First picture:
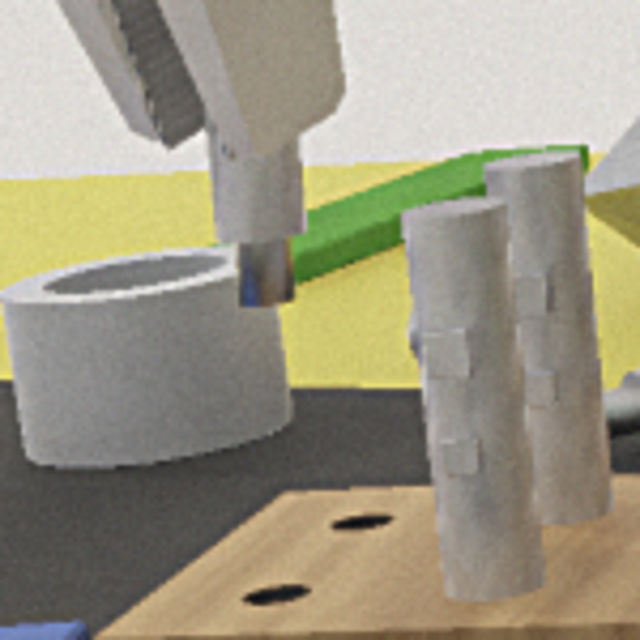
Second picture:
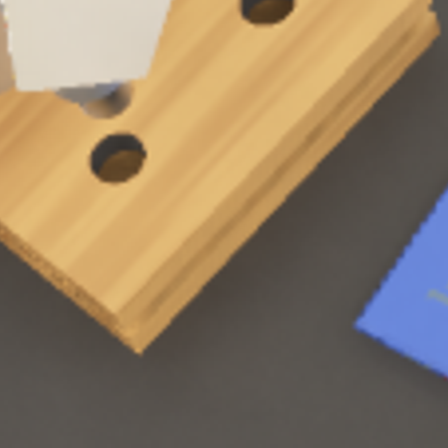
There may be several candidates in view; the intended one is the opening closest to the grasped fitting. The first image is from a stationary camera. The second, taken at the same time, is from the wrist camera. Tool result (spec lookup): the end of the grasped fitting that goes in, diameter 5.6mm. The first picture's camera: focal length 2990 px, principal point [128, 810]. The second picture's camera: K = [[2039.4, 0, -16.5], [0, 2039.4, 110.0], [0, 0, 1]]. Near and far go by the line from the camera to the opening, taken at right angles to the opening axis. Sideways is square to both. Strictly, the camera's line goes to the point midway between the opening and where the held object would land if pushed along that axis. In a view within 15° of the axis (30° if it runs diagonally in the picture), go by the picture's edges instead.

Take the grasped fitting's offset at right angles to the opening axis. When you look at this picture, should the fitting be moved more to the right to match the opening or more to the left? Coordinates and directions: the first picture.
right
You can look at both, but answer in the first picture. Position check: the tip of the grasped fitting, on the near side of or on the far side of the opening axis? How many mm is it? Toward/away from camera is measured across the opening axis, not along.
3 mm to the far side
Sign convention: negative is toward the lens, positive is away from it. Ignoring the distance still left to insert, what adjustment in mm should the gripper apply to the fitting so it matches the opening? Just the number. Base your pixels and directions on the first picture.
-3
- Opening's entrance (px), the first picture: [362, 522]
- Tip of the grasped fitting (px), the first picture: [267, 302]
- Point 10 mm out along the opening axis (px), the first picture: [349, 421]
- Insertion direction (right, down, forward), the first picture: [0.15, 0.94, 0.32]
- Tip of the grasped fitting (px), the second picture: [107, 96]
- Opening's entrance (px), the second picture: [117, 158]
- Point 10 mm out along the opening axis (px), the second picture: [94, 112]
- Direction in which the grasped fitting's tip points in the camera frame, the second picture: [0.34, 0.49, 0.80]
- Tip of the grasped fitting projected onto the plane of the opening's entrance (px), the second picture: [158, 198]
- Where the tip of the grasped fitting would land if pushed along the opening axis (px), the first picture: [297, 523]
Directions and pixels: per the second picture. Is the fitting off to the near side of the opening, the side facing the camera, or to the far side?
near
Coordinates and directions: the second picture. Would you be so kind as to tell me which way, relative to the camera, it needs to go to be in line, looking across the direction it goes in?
Away from the camera
